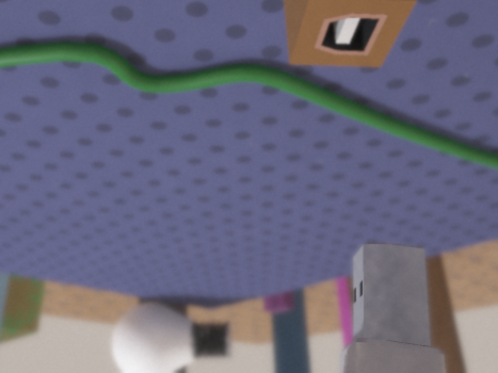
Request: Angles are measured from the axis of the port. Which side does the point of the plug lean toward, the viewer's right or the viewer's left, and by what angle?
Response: The viewer's right, 8°

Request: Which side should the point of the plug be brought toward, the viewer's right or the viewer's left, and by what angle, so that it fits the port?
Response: The viewer's left, 8°

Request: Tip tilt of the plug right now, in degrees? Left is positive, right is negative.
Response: -8°

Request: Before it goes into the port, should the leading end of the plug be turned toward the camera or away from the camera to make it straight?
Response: toward

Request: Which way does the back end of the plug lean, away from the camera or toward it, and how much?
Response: Toward the camera, 3 degrees.

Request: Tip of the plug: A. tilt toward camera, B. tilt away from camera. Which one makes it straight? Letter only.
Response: A

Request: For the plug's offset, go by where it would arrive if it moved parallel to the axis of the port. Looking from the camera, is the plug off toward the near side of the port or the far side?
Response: Far side

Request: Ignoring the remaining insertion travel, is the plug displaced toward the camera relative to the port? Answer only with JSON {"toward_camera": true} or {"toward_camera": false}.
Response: {"toward_camera": false}

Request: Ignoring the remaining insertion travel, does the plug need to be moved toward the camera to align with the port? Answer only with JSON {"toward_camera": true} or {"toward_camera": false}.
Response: {"toward_camera": true}

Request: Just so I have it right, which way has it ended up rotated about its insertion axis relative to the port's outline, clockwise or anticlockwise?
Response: Anticlockwise
